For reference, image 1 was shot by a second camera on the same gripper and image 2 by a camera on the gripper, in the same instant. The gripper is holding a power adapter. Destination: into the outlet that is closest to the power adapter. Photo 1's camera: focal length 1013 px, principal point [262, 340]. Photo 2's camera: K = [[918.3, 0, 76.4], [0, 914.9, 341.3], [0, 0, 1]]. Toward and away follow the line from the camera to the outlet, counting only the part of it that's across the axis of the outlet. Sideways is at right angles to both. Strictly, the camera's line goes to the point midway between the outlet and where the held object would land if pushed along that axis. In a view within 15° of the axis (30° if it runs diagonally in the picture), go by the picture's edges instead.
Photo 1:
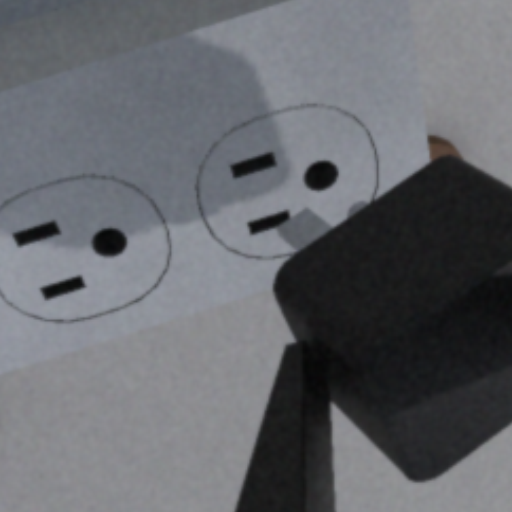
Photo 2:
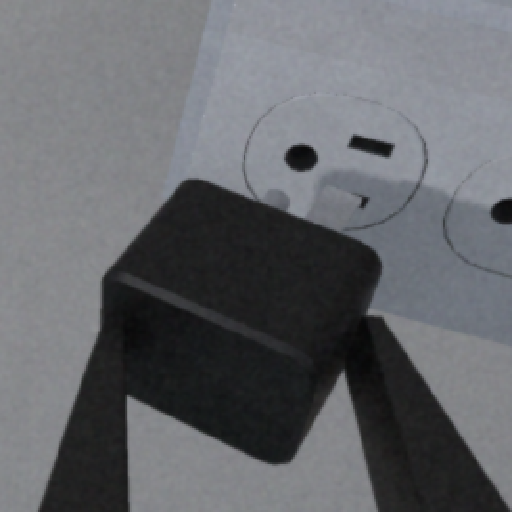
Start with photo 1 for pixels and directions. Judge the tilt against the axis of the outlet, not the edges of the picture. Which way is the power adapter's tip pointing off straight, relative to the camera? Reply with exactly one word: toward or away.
away
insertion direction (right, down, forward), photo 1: [-0.20, -0.65, 0.73]
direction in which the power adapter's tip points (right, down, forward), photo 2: [0.53, -0.66, 0.53]
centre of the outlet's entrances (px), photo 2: [331, 166]
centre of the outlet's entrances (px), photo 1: [289, 185]
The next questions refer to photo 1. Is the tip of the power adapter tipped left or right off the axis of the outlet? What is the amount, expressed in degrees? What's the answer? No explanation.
left, 18 degrees
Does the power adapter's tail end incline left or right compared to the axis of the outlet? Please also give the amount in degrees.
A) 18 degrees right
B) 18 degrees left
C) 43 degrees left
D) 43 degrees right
A
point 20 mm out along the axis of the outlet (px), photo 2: [324, 236]
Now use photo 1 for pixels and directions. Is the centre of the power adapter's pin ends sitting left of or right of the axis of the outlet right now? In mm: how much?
right, 3.2 mm
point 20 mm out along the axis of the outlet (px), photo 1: [316, 252]
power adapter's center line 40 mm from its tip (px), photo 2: [205, 361]
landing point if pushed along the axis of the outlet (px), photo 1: [307, 183]
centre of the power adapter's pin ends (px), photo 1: [329, 232]
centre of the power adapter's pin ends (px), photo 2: [309, 210]
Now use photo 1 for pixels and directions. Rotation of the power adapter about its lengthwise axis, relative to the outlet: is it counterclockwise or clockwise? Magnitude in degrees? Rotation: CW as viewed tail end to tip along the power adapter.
counterclockwise, 7 degrees
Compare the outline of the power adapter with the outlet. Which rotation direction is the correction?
Clockwise
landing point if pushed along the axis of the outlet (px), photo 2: [316, 158]
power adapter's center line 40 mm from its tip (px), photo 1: [478, 348]
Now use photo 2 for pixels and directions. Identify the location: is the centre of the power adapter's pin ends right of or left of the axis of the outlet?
left
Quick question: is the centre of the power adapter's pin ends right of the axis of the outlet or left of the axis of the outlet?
left
